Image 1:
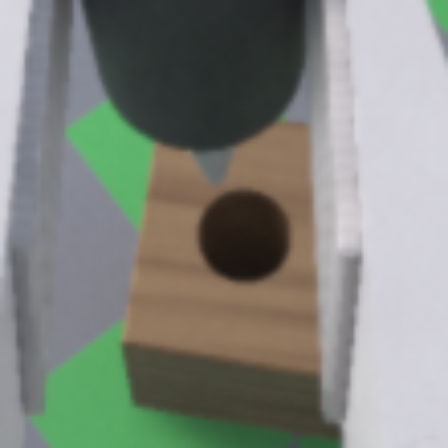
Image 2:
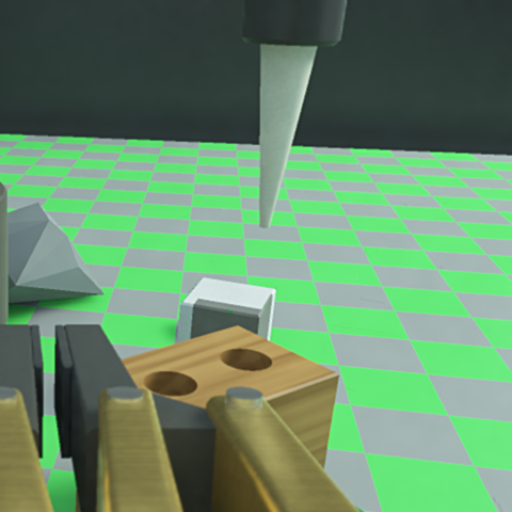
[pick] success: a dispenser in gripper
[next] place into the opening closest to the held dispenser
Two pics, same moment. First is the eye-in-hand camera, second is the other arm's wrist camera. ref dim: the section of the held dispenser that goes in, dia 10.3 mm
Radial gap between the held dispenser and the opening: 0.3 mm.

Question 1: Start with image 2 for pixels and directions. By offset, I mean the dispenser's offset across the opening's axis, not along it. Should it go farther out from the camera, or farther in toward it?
Farther in toward the camera, 3.5 mm.

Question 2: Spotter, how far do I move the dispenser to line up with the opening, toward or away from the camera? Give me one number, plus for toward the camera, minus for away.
+3.5 mm

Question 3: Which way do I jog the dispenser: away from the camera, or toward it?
toward

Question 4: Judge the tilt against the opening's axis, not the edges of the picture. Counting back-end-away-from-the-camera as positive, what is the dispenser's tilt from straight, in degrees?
2 degrees

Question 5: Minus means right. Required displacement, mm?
0.6 mm
